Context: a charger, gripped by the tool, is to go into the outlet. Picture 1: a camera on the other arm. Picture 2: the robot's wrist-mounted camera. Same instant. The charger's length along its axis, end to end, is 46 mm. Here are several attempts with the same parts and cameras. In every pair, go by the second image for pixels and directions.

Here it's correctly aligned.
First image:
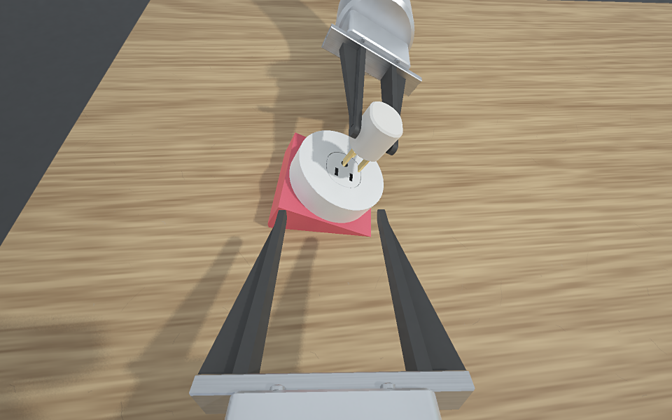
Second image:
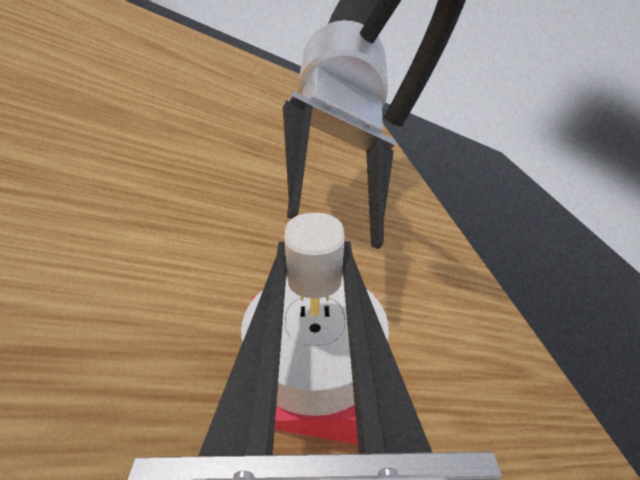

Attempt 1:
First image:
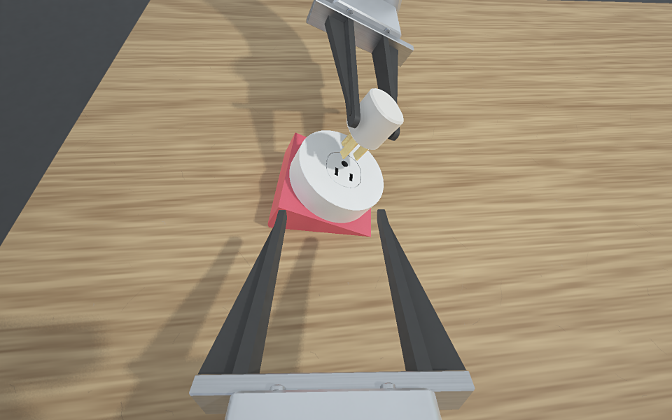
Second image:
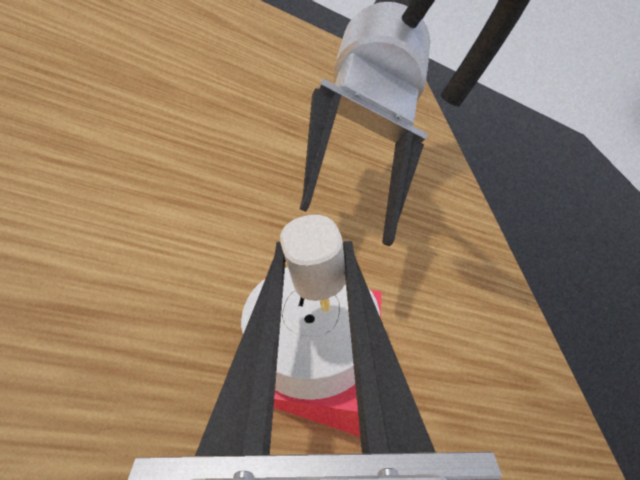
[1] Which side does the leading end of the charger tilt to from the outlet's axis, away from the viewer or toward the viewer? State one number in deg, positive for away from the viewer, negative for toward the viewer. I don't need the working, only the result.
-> 3

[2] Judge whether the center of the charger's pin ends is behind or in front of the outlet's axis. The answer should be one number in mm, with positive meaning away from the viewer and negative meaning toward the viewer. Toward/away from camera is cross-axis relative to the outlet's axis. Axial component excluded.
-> -4.6

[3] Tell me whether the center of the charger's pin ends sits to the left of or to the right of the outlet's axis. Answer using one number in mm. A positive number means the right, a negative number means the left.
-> 6.2

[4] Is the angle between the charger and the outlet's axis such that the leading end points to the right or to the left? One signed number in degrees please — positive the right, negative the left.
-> 7
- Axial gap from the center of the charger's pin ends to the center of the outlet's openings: 15.1 mm

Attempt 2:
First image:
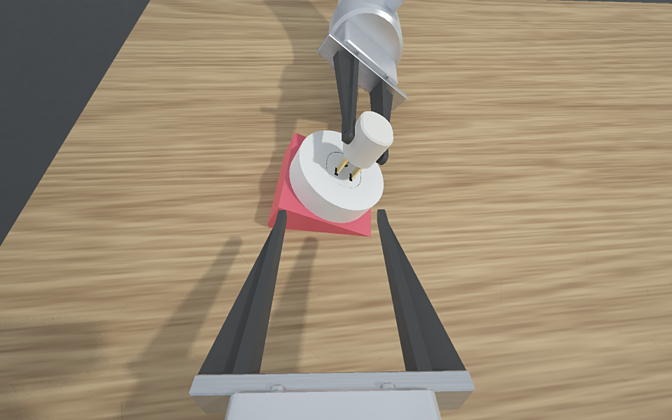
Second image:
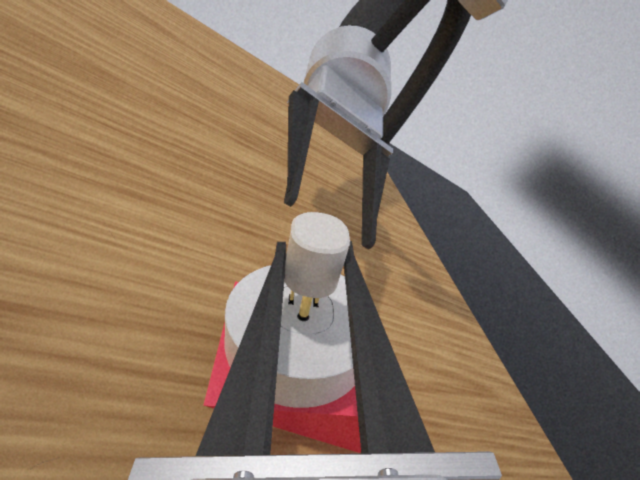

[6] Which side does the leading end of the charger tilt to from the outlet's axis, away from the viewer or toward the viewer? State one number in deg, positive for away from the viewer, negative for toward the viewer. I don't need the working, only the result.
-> 0

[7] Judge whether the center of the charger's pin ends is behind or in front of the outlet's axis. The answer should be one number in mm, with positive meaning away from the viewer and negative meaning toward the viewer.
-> 0.2

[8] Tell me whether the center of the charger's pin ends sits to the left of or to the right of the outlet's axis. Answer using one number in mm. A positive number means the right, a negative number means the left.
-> 0.0

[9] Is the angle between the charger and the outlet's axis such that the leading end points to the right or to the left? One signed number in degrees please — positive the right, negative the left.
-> -1
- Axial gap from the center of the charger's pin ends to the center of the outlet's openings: 1.9 mm

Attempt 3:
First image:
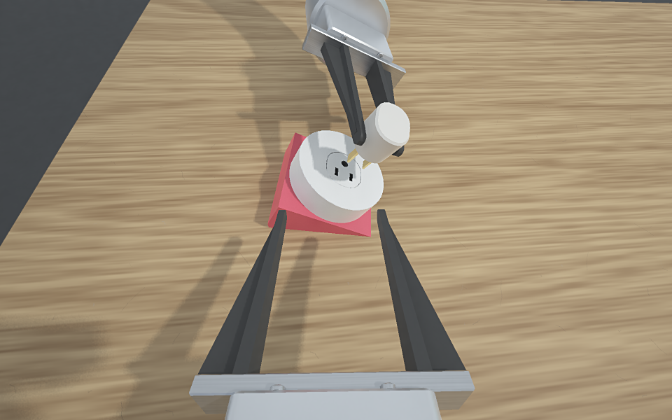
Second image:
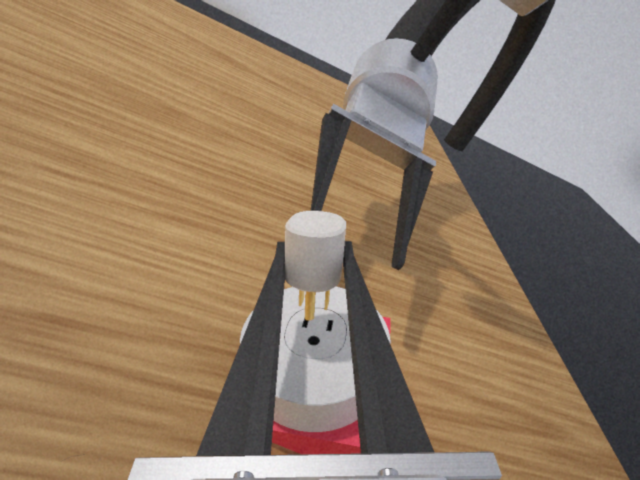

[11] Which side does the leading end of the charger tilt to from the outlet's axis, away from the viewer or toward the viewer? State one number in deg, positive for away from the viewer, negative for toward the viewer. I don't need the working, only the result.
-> -12

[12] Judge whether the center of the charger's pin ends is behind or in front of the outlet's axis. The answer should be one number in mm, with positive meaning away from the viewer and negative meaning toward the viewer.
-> -1.3

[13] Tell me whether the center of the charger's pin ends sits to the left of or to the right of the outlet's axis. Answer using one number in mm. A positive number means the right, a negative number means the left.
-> -2.1

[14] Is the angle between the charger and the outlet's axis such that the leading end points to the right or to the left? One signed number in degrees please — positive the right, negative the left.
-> -3
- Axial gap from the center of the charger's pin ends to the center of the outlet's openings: 16.0 mm
